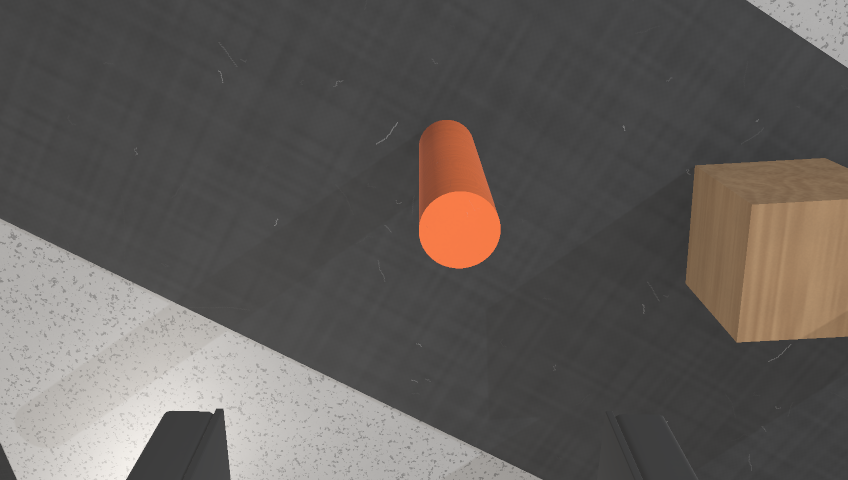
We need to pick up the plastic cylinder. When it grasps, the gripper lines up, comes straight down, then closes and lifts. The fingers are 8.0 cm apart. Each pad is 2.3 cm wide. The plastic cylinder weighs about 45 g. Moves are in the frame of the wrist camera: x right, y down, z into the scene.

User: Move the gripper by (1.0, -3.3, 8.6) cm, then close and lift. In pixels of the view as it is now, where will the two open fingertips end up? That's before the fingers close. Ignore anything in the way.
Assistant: (329, 279) and (566, 281)

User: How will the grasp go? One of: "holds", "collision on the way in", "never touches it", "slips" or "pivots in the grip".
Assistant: never touches it

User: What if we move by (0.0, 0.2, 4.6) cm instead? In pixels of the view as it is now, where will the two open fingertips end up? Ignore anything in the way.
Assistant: (273, 412) and (559, 414)

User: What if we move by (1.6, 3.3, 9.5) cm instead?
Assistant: (348, 465) and (577, 466)

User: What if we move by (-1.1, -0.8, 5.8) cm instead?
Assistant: (246, 365) and (515, 367)

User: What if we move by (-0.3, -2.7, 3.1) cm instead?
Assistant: (251, 314) and (560, 316)

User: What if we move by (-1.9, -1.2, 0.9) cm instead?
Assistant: (153, 389) and (505, 391)

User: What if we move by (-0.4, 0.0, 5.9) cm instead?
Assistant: (270, 393) and (538, 395)
